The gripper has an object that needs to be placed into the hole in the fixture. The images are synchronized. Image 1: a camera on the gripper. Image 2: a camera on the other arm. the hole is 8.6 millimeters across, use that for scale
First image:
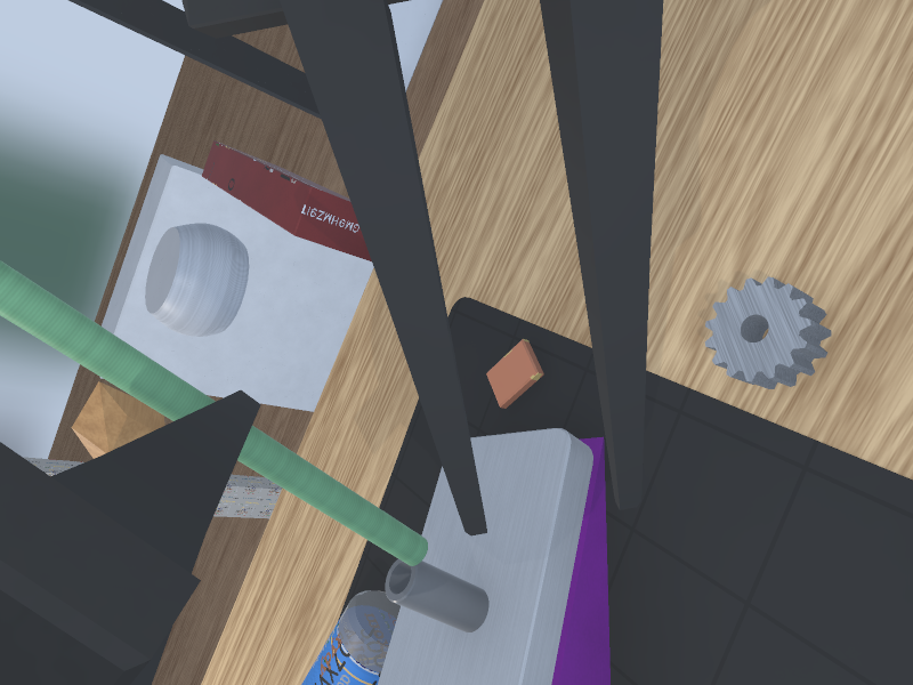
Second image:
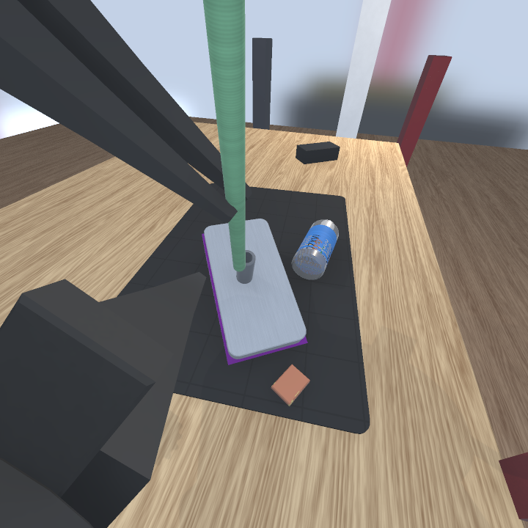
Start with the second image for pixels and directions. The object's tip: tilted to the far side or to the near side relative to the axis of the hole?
far side
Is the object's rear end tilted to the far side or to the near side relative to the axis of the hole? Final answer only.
near side
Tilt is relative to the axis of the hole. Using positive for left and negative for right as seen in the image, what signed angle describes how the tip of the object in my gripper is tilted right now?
-2°
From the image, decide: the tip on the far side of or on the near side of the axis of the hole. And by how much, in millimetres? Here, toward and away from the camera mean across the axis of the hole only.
8.2 mm to the near side
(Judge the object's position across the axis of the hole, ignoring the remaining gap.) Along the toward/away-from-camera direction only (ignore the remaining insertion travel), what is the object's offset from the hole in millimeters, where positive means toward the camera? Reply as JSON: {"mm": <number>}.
{"mm": 8.2}
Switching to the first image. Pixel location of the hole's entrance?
[400, 577]
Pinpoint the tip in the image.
[416, 551]
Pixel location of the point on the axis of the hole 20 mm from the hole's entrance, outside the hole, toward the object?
[341, 552]
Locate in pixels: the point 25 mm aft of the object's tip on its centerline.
[349, 509]
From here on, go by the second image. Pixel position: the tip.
[239, 266]
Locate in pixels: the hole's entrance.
[246, 257]
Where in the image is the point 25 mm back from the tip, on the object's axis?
[238, 247]
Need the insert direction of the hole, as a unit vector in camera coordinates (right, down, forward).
[-0.11, 0.48, 0.87]
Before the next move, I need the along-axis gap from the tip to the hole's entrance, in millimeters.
2.2
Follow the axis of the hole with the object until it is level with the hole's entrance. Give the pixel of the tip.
[239, 267]
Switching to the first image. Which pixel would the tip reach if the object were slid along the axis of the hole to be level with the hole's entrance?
[422, 554]
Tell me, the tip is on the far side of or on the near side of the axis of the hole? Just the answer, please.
near side
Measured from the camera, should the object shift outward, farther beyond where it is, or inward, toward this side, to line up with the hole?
Outward
